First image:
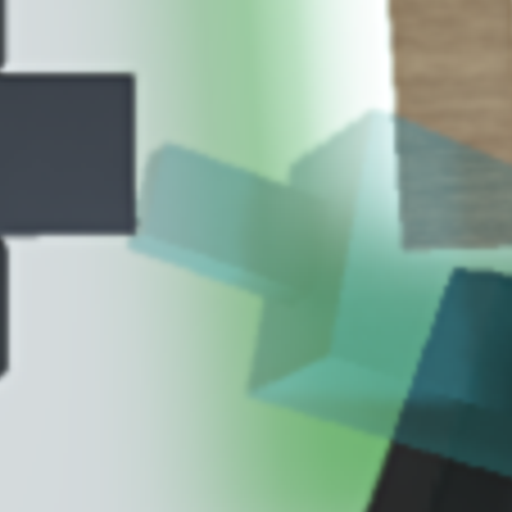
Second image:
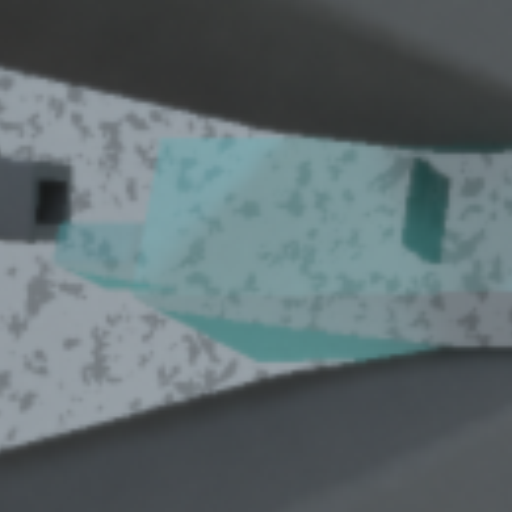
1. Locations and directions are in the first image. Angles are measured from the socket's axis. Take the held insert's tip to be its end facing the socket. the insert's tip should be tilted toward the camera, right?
yes
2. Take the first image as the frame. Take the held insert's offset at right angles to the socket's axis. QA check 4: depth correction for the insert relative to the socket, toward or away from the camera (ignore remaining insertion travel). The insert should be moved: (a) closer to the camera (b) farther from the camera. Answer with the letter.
a
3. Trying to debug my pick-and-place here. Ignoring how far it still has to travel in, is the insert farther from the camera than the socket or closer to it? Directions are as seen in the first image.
Farther
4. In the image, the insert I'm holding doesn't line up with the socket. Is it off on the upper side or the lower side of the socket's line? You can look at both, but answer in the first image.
lower
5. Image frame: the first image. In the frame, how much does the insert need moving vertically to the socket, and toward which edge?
2.8 mm, toward the top edge
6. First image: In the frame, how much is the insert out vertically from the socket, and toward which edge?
2.8 mm, toward the bottom edge
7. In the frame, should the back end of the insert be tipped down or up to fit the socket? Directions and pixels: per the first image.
up
